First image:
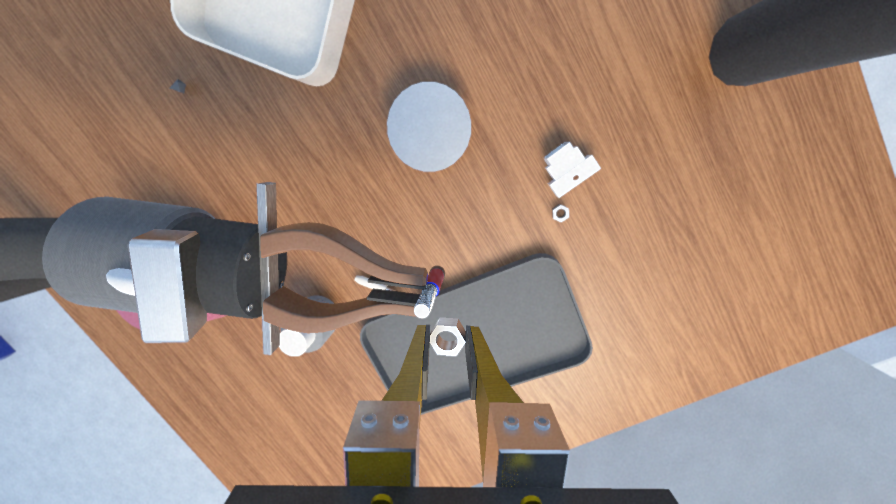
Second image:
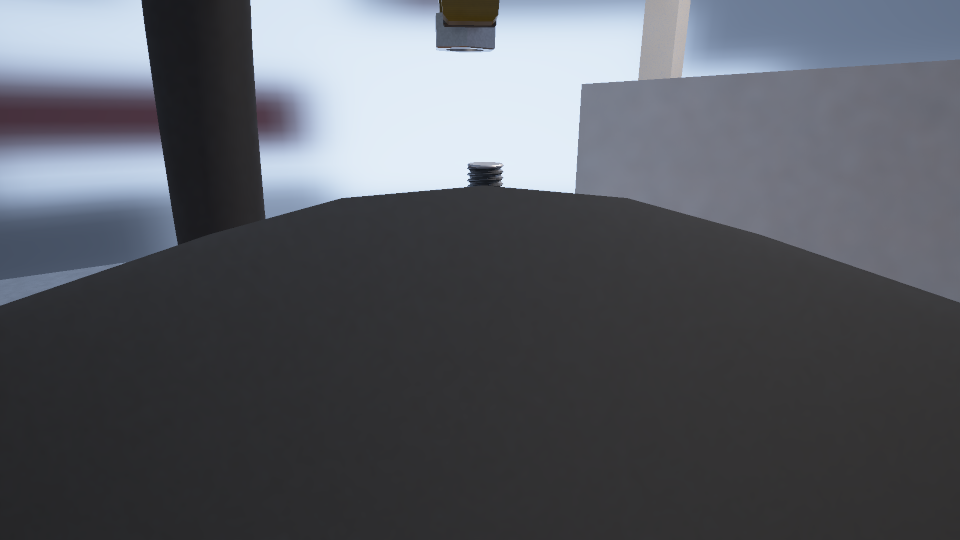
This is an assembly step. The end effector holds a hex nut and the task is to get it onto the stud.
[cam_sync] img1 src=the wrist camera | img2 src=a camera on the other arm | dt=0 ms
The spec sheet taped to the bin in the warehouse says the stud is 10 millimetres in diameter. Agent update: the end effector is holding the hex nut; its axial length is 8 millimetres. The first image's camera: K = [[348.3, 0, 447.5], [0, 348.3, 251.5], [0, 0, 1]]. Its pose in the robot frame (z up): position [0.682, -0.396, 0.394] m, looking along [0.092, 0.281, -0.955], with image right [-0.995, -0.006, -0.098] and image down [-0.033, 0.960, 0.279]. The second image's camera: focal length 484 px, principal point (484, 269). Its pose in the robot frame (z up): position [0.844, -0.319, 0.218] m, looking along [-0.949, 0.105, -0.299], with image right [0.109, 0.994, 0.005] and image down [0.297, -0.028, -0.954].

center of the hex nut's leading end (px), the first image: (449, 331)
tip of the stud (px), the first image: (421, 311)
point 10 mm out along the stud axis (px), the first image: (418, 318)
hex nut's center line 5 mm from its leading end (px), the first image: (447, 337)
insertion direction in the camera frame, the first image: [0.11, -0.28, 0.95]
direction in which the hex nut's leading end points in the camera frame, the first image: [0.15, -0.28, 0.95]
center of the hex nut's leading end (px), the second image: (464, 50)
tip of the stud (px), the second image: (485, 163)
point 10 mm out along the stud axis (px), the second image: (485, 123)
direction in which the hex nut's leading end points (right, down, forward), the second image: [-0.02, 0.94, 0.34]
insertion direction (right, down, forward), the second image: [-0.01, 0.95, 0.31]
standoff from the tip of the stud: 29.5 mm
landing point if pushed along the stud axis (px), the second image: (465, 156)
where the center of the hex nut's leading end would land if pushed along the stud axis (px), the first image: (454, 307)
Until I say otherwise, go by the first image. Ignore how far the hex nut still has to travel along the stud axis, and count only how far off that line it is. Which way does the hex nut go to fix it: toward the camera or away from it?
Away from the camera, 9.2 mm.
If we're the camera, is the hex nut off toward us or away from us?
toward us
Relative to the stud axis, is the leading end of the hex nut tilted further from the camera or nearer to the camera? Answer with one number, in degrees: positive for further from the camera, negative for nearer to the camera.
-1
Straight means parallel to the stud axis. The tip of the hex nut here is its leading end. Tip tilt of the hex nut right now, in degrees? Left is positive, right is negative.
-2°
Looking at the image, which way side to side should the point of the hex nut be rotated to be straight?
Left
